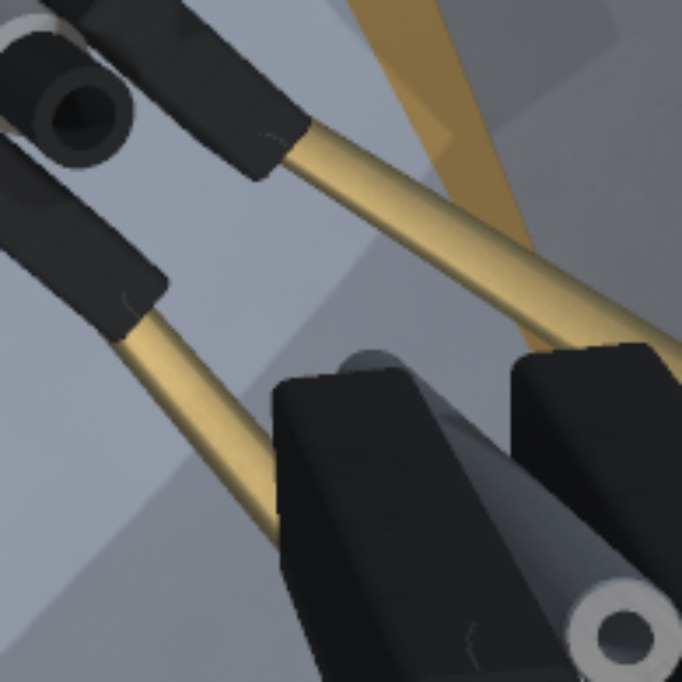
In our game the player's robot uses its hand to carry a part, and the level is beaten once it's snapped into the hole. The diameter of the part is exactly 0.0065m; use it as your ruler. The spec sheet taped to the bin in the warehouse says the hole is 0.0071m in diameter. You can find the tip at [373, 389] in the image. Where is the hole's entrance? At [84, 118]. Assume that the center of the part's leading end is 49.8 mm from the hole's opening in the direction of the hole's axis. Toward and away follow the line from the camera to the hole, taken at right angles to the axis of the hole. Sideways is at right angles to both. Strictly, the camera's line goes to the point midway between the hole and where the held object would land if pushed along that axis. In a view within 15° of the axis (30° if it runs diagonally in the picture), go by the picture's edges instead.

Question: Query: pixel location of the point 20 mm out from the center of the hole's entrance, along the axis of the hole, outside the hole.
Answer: [172, 189]
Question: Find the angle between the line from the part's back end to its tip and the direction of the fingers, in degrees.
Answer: 19
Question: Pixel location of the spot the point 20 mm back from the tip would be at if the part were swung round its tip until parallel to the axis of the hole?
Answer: [530, 521]
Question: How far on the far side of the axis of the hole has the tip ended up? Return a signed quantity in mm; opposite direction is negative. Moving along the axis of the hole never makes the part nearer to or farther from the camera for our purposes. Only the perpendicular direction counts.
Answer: 6.2
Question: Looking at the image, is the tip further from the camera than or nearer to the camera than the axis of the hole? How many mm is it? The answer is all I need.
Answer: 6.2 mm further
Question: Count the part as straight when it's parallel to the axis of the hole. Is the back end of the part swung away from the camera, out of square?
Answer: No
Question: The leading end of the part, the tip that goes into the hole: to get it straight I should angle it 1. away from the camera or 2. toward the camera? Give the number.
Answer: 2
